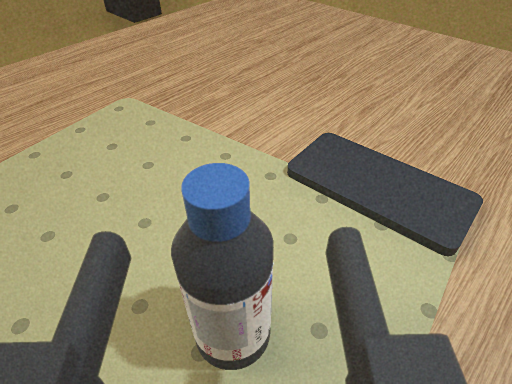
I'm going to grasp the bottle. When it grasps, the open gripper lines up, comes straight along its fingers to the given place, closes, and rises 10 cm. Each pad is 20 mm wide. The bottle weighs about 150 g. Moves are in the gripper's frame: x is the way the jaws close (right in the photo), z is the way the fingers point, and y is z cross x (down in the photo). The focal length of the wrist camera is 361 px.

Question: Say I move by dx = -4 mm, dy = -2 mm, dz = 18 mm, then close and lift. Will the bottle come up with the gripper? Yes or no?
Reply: No
